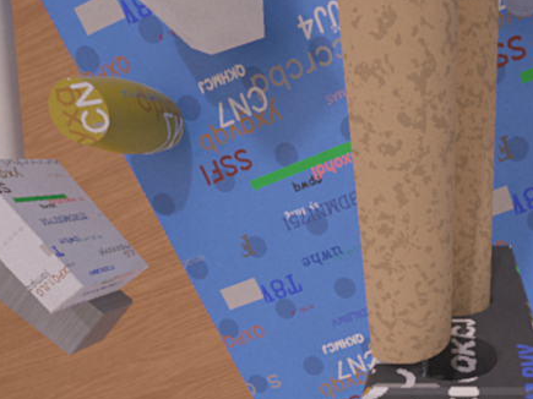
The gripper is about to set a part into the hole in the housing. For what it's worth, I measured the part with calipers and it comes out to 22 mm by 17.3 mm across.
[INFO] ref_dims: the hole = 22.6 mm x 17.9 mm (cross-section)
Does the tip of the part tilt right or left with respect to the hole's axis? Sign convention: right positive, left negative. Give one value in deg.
-1

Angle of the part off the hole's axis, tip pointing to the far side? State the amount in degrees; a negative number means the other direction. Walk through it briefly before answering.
If it were straight, the part would be seen about 62° from end-on
It's seen about 53° from end-on
Its back end leans 62 - 53 = 9° to the near side, so its tip points to the far side
So: 9

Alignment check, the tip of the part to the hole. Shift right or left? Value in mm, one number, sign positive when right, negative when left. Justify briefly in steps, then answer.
Tip at [404, 333], hole at [451, 352]
Gap along the axis ≈ 5.3 mm
Pushed straight in, it lands at [405, 352]
Its miss has a component of 45.9 px left
Scale that way ≈ 4.16 px/mm
Offset = 45.9 / 4.16 = 11.0 mm
So: 11.0

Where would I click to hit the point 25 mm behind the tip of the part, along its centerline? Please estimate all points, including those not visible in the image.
[399, 236]

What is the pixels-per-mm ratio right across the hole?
4.1

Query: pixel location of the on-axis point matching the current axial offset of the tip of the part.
[451, 333]

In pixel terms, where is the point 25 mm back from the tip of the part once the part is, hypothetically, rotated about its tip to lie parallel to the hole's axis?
[398, 229]

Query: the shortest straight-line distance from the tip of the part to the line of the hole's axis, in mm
11.1 mm
